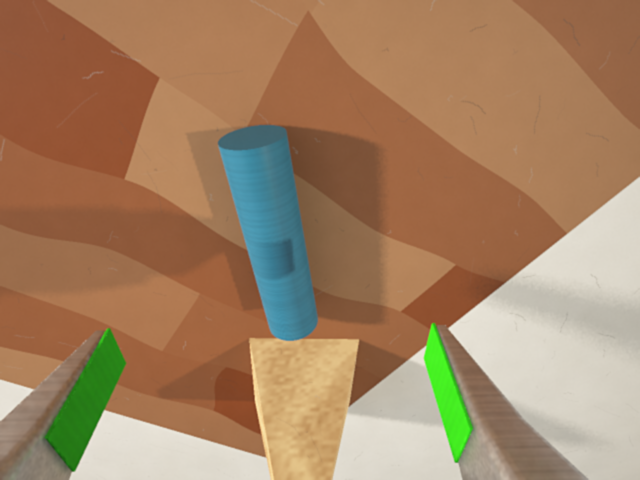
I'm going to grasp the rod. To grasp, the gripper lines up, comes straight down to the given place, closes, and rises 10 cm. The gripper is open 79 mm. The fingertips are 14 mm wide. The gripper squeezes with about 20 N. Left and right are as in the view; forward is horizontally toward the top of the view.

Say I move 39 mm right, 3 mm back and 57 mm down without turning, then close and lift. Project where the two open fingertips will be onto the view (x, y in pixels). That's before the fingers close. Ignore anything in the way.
(284, 231) and (487, 228)

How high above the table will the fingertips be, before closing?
8 mm

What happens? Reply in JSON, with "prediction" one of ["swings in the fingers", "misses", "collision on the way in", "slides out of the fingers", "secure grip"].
{"prediction": "collision on the way in"}
